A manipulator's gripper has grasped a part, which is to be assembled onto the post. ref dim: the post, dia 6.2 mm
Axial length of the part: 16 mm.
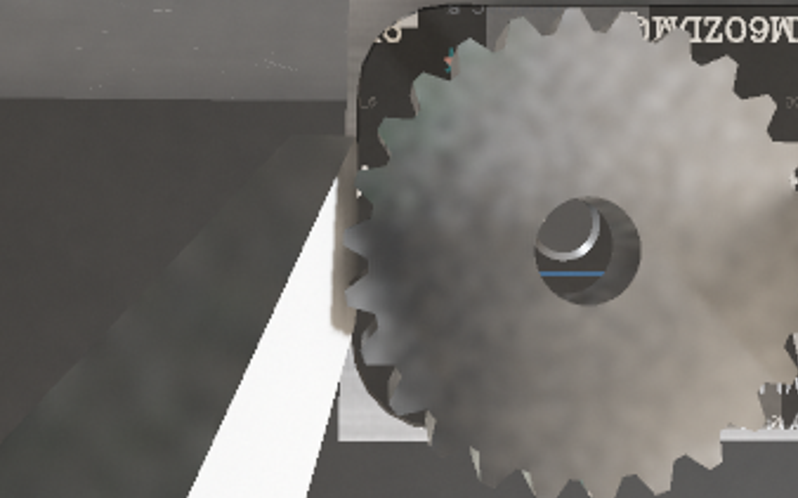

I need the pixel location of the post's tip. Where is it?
[563, 223]
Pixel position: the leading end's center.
[565, 245]
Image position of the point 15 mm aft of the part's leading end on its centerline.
[587, 250]
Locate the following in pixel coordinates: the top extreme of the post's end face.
[563, 193]
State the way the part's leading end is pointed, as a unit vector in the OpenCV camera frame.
[-0.11, 0.19, 0.98]
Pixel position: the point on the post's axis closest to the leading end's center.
[564, 224]
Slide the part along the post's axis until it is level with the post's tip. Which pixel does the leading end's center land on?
[564, 241]
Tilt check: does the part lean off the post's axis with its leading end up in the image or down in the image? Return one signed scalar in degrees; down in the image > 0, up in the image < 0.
0
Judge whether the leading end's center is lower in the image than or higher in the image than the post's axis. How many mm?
Lower, 1.5 mm
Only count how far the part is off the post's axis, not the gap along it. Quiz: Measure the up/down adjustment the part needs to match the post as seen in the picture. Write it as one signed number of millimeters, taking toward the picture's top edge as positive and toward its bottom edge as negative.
+1.5 mm
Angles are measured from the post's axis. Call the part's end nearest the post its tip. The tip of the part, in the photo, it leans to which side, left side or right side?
left
